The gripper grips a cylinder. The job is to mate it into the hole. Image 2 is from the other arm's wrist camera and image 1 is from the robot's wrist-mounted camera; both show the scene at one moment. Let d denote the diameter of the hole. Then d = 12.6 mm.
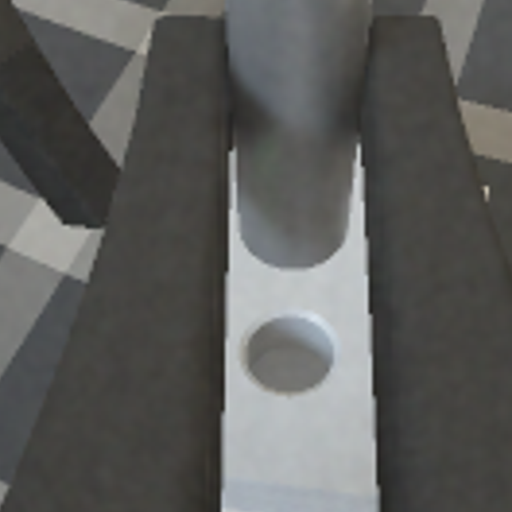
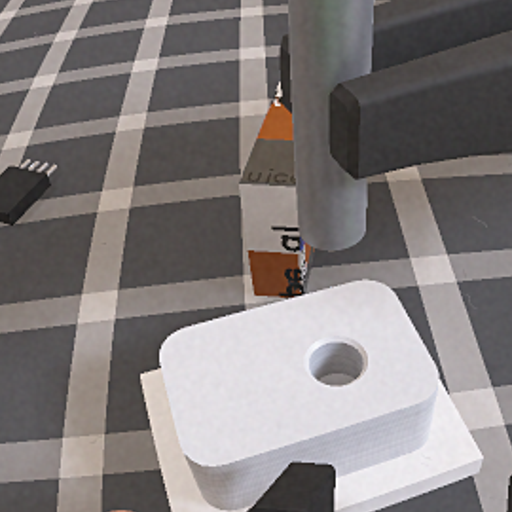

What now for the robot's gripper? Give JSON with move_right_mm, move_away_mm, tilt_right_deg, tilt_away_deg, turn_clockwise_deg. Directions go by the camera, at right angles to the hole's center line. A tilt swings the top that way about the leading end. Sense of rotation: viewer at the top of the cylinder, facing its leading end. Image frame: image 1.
{"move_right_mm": -0.1, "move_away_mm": 0.0, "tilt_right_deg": 0, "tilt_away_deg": 0, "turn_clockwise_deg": 0}
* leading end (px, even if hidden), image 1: (293, 227)
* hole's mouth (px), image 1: (289, 351)
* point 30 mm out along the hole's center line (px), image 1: (291, 261)
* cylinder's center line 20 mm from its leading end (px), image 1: (295, 132)
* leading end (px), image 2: (332, 232)
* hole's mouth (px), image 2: (336, 360)
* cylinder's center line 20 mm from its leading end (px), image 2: (330, 141)
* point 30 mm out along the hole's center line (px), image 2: (333, 266)
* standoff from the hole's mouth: 3.87 cm
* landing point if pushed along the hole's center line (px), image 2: (335, 360)
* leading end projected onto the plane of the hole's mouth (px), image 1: (290, 351)
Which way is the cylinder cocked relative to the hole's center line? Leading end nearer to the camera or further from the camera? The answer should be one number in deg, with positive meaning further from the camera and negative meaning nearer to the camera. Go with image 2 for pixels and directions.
0
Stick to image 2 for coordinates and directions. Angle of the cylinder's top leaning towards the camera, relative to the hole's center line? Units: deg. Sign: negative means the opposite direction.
0
